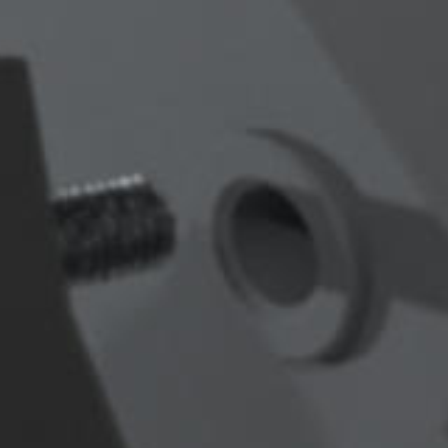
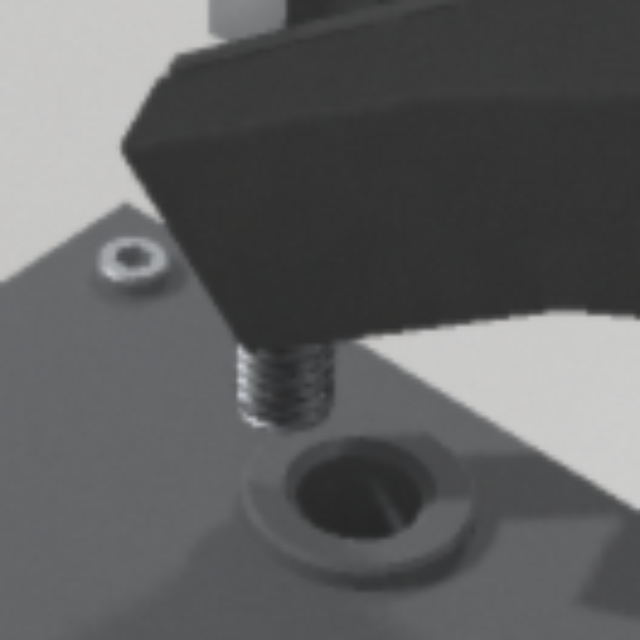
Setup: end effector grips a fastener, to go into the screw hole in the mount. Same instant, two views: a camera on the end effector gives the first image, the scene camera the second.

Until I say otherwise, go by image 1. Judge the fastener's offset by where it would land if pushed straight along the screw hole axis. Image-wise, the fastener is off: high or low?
High

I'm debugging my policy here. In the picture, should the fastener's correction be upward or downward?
Downward

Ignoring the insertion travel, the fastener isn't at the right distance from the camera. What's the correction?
Bring it closer to the camera.

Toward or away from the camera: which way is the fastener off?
Away from the camera

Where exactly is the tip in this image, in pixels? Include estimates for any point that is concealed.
(148,223)

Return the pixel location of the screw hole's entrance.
(264,250)

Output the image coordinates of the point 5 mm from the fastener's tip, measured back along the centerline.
(83,236)

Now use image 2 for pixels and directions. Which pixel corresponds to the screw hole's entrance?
(360,487)

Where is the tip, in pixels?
(283,406)

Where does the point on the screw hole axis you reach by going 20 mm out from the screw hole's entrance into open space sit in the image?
(389,225)

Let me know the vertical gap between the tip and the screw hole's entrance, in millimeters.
4.8 mm

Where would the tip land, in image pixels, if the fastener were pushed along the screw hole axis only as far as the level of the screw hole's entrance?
(277,466)

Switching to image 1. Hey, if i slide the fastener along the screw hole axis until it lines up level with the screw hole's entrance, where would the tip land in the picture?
(207,202)

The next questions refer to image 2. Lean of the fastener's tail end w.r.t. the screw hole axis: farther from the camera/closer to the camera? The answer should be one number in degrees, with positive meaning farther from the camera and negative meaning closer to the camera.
6

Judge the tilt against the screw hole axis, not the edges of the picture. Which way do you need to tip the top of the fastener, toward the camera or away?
toward
